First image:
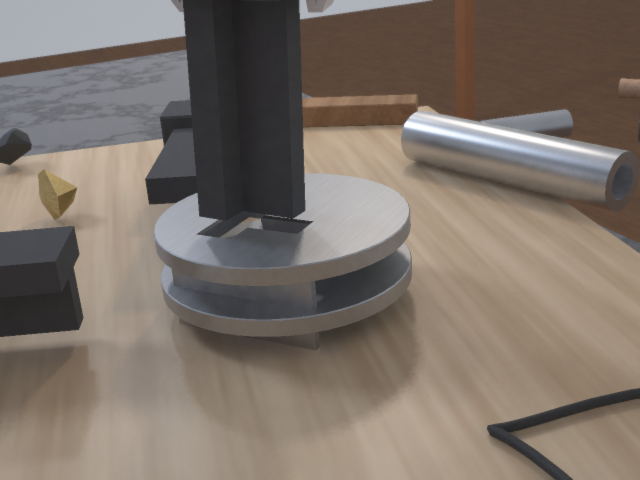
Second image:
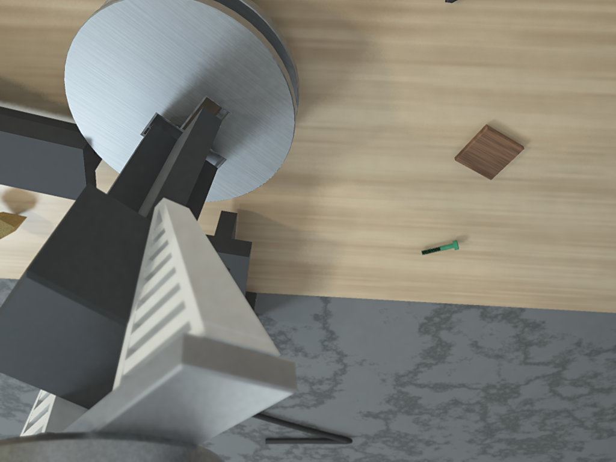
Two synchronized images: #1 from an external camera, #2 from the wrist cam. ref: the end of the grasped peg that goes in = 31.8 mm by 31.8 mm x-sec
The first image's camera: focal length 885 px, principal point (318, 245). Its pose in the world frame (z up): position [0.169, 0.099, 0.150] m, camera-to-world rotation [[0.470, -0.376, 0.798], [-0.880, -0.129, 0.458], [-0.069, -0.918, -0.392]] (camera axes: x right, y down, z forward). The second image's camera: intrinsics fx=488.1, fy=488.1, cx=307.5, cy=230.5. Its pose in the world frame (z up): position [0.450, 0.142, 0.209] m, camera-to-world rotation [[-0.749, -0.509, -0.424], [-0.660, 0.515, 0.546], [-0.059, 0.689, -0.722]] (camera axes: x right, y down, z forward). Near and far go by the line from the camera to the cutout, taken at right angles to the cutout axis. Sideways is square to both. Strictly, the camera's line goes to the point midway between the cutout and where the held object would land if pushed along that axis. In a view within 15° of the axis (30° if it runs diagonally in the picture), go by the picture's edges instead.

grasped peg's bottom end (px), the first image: (260, 208)
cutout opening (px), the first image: (263, 222)
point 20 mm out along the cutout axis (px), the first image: (257, 169)
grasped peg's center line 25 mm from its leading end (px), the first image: (257, 141)
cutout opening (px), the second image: (196, 132)
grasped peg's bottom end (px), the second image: (192, 139)
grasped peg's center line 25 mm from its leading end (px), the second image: (175, 172)
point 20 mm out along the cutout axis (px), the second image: (184, 159)
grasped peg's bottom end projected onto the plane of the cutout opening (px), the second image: (195, 132)
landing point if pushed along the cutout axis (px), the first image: (262, 221)
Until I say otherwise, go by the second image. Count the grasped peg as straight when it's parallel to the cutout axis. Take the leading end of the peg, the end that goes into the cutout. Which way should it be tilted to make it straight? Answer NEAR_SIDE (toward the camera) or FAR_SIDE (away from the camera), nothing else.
NEAR_SIDE
